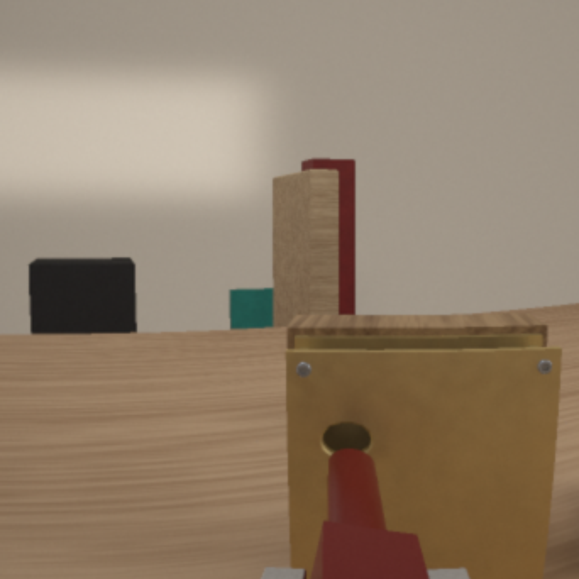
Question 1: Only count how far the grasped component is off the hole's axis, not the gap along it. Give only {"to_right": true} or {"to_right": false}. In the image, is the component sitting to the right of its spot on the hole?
{"to_right": true}
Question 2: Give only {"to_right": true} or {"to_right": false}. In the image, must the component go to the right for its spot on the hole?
{"to_right": false}
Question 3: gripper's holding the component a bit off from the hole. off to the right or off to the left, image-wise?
to the right
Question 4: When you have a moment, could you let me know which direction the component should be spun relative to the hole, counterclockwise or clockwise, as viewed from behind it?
Counterclockwise
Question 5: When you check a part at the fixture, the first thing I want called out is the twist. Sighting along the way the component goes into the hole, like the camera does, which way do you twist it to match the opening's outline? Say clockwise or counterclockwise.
counterclockwise
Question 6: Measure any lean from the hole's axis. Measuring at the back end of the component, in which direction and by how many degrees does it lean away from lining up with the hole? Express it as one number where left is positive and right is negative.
-3.2°
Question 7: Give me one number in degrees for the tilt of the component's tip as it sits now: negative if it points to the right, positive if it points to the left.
+3.2°
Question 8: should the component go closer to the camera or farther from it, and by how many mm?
closer to the camera, 3.7 mm
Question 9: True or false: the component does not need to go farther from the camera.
True
